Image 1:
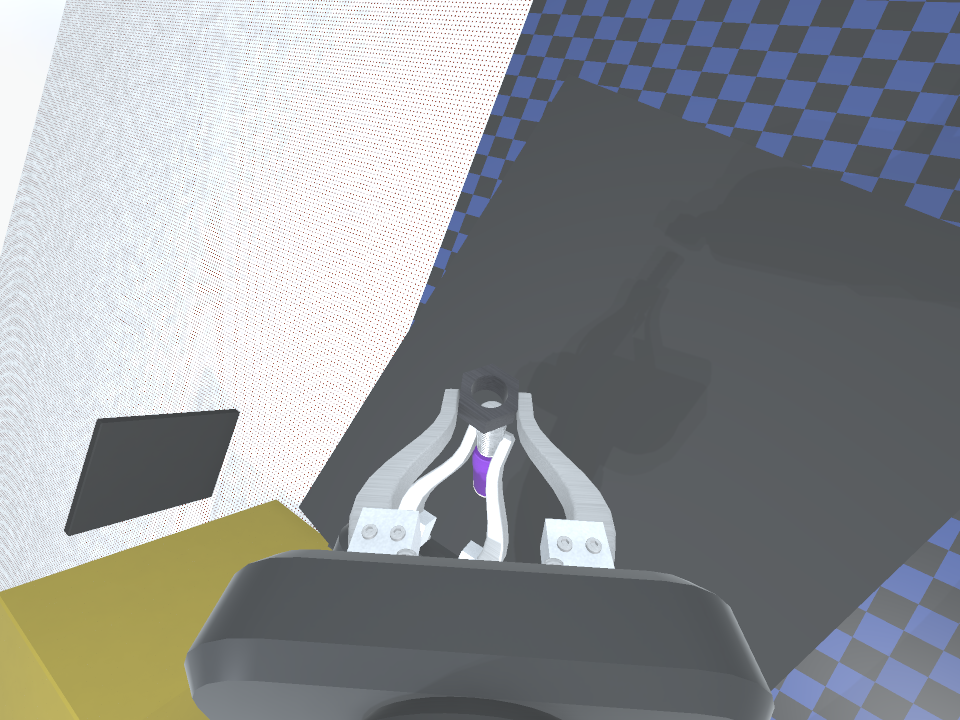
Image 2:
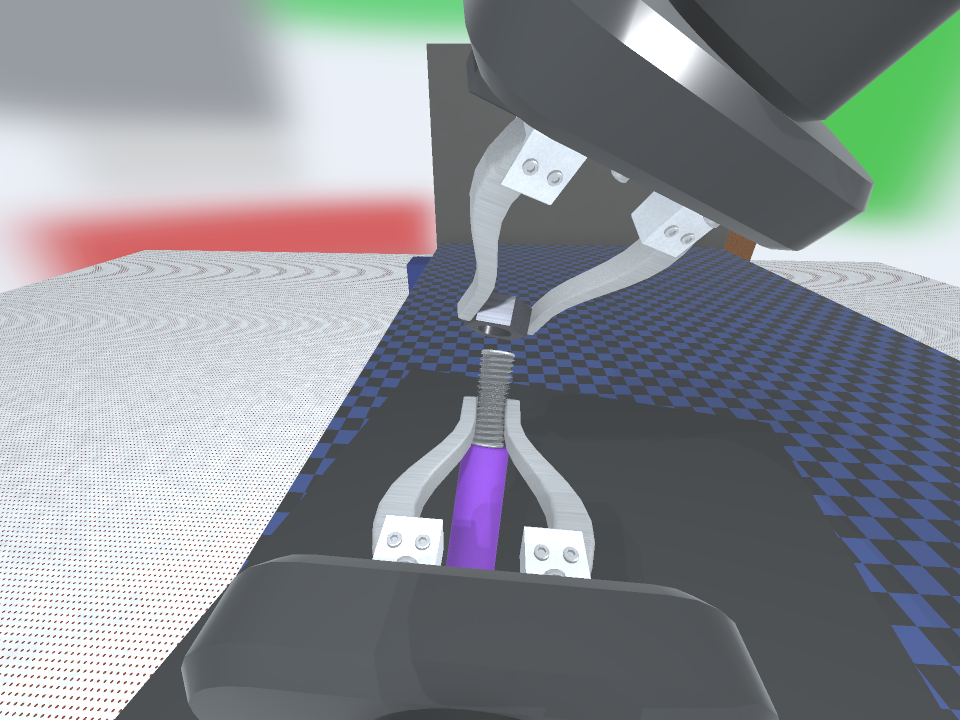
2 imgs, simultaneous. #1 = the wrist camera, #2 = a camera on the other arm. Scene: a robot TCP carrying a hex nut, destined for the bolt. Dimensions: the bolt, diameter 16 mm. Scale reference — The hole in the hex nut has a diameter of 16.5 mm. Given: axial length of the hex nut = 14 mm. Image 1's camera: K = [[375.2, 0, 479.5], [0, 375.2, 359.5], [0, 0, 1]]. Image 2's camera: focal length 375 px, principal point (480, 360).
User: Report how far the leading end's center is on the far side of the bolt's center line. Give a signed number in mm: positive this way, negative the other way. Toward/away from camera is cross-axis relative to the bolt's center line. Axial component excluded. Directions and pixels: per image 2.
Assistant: -1.1
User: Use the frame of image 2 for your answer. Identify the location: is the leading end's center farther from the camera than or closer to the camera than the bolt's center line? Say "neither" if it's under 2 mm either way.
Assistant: neither
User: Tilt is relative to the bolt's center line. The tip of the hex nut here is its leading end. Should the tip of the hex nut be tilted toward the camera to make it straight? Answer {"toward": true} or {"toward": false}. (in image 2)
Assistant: {"toward": false}
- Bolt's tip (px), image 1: (492, 414)
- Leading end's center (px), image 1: (486, 405)
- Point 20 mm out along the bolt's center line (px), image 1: (493, 395)
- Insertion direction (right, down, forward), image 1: [-0.01, 0.55, 0.84]
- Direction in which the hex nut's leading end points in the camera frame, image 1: [-0.10, 0.55, 0.83]
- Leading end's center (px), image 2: (494, 331)
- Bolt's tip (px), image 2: (498, 352)
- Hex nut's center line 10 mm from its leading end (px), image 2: (499, 310)
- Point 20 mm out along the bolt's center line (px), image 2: (503, 310)
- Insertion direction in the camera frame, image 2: [-0.13, 0.99, -0.10]
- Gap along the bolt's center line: 9.3 mm
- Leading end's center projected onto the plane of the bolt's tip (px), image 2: (491, 351)
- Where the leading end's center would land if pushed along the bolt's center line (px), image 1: (485, 413)
